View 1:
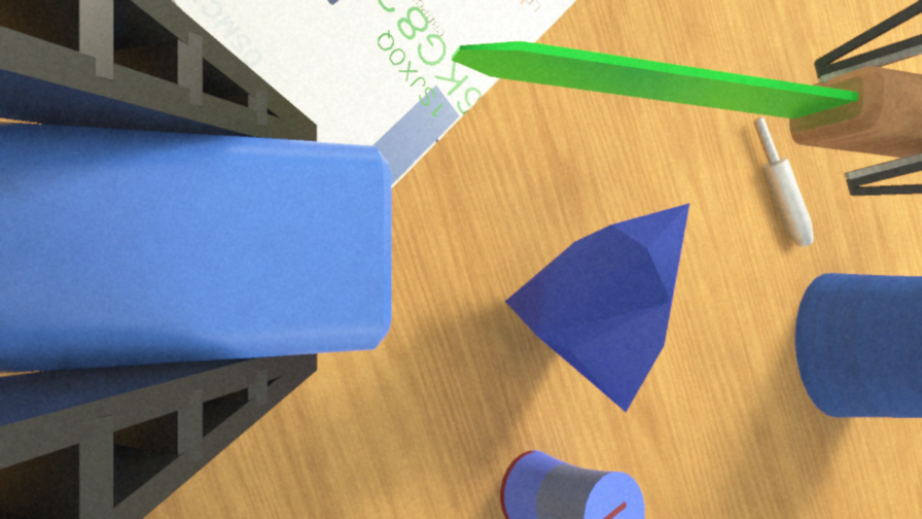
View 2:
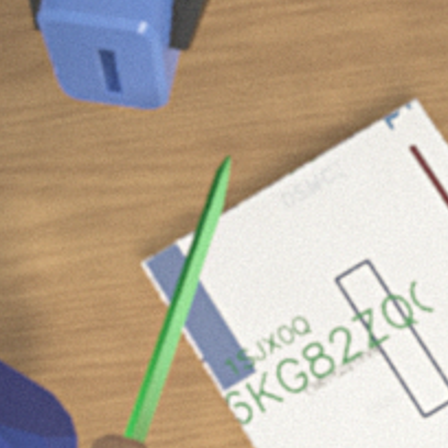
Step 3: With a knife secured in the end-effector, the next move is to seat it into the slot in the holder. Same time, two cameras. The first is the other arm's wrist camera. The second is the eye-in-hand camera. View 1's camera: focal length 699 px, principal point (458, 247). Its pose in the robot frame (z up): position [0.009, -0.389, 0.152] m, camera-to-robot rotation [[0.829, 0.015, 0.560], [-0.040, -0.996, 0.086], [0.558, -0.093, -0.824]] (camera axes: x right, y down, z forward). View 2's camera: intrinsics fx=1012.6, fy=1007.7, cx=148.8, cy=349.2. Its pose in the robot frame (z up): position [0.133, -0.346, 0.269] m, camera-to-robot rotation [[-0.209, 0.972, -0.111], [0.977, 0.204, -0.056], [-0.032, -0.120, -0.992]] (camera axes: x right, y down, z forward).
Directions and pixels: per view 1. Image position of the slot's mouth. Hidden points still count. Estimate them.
(352, 241)

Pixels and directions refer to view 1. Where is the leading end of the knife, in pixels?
(455, 52)

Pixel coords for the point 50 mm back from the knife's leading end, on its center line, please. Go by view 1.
(736, 93)

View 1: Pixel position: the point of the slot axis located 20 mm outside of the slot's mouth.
(476, 241)

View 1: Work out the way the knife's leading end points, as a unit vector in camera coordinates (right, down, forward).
[-0.97, -0.07, -0.24]

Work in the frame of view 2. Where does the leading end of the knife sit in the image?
(228, 163)

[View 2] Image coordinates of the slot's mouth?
(109, 73)

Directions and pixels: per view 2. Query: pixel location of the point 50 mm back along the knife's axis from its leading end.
(157, 370)

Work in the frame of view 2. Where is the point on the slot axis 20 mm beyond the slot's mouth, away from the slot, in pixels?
(88, 155)

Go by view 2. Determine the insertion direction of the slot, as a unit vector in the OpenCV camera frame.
[0.21, -0.94, 0.27]

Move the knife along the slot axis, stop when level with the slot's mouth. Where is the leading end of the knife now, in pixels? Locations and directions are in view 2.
(243, 94)

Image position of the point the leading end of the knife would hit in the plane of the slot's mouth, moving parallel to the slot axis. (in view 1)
(350, 39)

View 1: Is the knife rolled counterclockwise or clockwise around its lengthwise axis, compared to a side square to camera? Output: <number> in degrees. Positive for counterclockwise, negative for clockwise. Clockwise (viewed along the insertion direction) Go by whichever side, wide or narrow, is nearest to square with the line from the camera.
-18

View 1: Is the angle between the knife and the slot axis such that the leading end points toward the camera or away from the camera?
away

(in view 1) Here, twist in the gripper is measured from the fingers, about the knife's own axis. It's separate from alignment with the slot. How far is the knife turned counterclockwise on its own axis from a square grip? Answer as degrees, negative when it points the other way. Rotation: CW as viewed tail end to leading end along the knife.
3

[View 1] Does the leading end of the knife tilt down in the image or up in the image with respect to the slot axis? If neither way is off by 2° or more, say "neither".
up

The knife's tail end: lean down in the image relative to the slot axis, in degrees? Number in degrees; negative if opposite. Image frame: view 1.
3

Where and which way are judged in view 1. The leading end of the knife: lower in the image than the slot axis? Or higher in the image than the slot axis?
higher

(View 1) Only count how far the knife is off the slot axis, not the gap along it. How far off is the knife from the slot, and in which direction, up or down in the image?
28.8 mm up

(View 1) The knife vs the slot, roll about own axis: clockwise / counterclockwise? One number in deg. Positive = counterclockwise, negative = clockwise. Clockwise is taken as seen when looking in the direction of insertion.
-1

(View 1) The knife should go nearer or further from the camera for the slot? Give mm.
Nearer, 5.2 mm.

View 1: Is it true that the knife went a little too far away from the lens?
Yes

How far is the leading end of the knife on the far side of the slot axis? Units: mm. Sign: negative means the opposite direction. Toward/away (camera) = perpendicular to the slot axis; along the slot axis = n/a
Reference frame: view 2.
-4.8

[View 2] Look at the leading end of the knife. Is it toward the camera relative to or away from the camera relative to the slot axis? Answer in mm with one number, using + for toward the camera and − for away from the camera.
4.8

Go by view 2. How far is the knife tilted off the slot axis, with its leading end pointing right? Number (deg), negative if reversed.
6

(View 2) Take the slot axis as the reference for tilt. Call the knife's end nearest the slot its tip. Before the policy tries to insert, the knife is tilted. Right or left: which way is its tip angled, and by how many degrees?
Right, 6 degrees
